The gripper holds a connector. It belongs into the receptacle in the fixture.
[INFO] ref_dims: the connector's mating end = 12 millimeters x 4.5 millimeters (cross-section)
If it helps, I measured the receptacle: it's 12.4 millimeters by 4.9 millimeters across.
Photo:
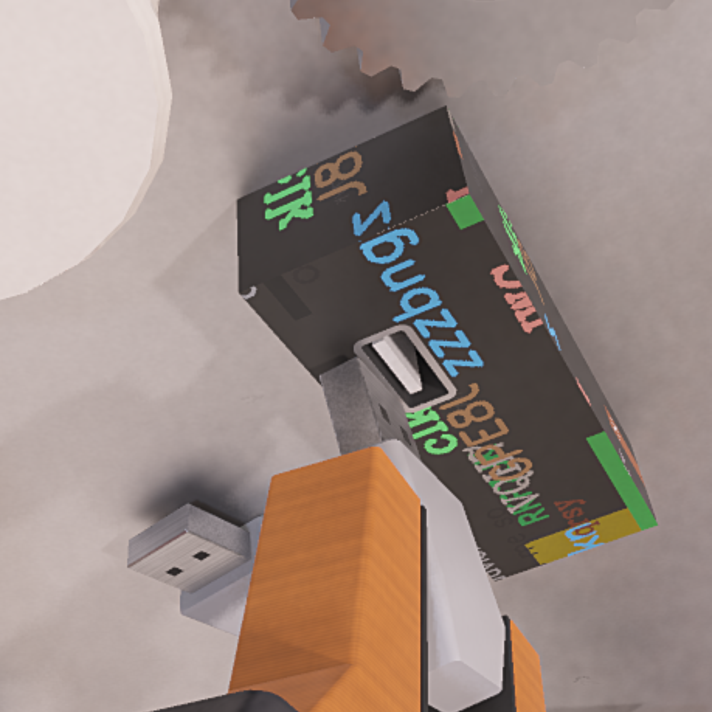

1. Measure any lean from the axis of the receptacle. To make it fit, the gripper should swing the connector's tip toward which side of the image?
Right
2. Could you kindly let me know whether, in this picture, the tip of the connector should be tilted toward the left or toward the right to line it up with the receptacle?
The tip should be tilted toward the right.
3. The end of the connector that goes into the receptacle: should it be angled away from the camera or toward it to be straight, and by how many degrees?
Away from the camera, 4°
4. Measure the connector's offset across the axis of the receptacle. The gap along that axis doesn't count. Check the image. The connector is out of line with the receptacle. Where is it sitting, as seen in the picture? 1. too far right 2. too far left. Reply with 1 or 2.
2
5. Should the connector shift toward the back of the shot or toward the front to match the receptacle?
Toward the front
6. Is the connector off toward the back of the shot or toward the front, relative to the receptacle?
Toward the back
